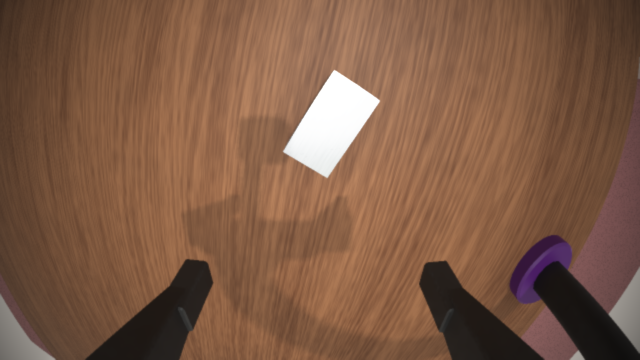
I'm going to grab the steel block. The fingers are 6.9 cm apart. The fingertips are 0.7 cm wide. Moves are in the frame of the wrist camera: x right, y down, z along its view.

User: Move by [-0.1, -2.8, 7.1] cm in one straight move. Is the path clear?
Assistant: Yes.
